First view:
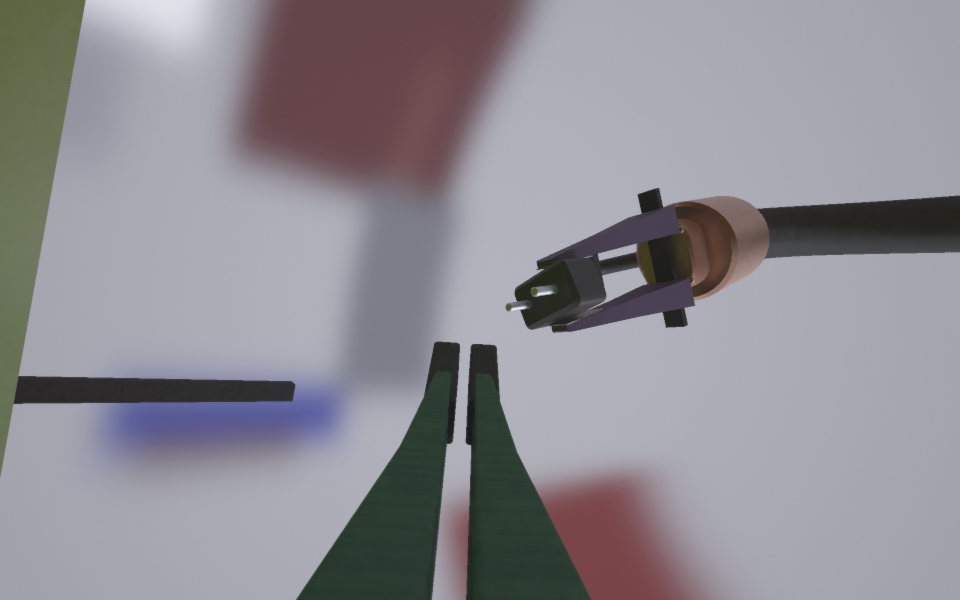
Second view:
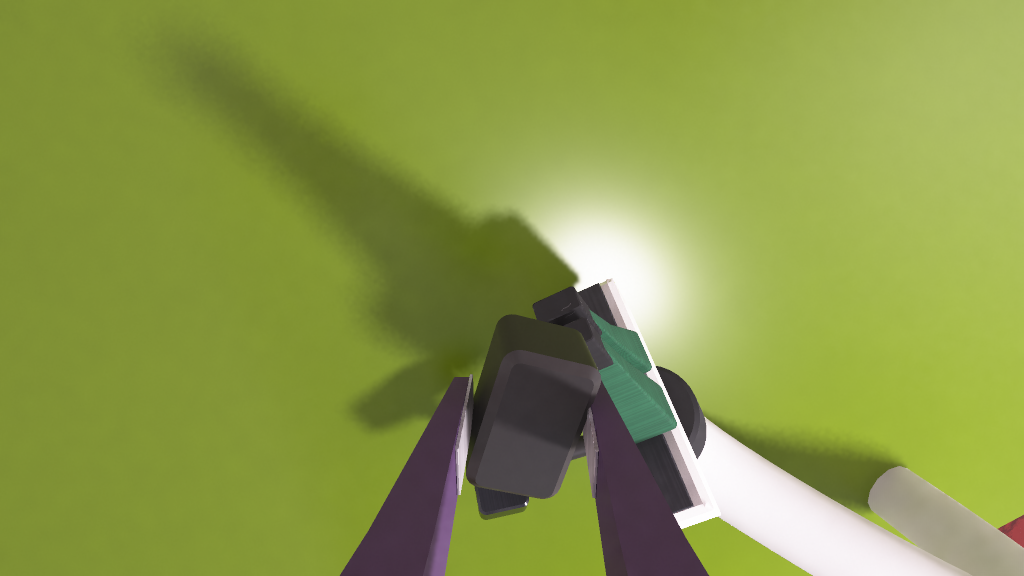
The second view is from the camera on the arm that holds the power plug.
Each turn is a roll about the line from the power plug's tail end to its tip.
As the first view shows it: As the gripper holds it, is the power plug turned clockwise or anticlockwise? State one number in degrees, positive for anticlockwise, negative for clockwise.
17
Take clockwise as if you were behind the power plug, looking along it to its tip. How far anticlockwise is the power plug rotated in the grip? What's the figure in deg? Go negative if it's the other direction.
-17
